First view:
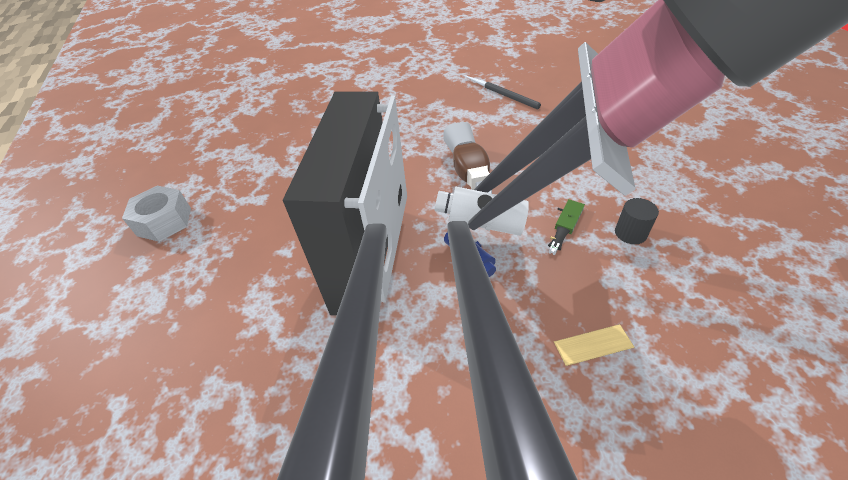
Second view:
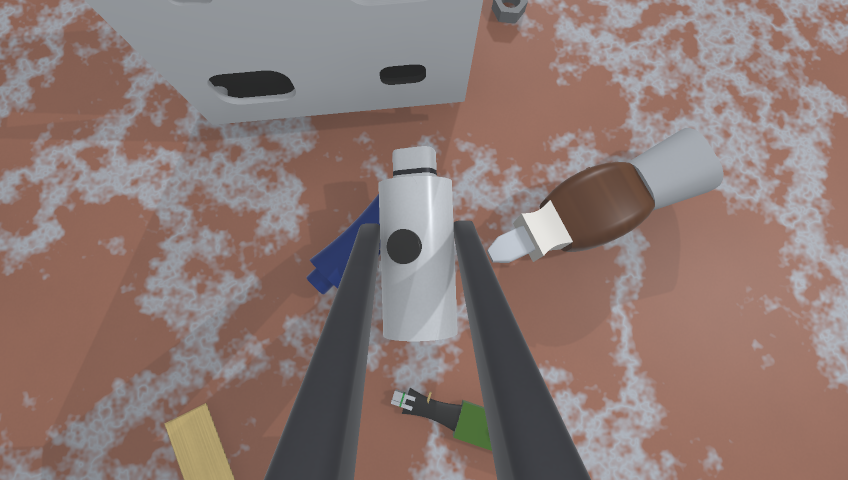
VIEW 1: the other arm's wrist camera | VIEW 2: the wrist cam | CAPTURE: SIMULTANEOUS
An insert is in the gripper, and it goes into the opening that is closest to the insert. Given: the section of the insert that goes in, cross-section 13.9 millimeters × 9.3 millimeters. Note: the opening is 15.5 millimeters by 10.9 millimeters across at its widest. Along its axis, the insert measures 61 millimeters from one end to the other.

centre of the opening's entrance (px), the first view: (399, 195)
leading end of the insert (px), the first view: (436, 200)
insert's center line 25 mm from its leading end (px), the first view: (472, 207)
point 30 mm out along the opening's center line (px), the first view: (443, 196)
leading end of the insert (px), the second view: (414, 150)
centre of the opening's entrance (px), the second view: (403, 75)
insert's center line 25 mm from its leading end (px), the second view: (416, 225)
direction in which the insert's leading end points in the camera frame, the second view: [-0.03, -1.00, 0.03]
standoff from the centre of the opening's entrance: 25.0 mm
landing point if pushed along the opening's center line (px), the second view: (407, 83)
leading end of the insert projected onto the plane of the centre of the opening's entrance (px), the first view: (400, 199)
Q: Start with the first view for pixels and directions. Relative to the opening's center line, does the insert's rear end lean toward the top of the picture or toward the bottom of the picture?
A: down
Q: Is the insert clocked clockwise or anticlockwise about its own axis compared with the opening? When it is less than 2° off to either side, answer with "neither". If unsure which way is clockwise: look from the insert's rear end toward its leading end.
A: anticlockwise
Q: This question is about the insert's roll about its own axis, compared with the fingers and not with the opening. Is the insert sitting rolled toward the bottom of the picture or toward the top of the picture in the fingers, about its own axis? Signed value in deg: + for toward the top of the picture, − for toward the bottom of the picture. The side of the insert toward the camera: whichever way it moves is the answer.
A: -20
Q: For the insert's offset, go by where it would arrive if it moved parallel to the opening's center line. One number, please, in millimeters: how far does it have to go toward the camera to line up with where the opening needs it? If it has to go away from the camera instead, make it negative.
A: +4.3 mm
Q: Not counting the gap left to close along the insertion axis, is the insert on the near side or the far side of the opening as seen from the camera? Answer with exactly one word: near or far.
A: far
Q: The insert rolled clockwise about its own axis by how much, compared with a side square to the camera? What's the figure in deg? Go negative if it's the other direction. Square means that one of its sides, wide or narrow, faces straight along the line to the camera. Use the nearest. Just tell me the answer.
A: 26
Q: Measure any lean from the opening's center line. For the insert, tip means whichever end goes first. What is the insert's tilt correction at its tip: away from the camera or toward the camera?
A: The tip needs 4° away from the camera.
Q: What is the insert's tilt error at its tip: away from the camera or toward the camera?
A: The tip is off by 4° toward the camera.
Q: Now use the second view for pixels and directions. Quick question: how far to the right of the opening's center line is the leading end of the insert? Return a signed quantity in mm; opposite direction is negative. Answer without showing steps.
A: 1.1
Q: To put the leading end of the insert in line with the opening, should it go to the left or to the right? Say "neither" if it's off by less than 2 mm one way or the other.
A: neither
